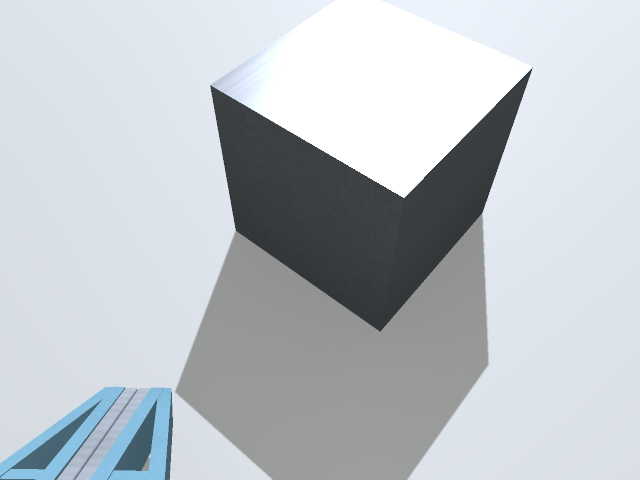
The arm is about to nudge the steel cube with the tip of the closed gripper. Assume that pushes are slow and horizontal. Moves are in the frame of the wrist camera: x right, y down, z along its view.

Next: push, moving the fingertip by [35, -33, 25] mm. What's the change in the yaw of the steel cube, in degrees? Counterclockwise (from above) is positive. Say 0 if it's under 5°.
0
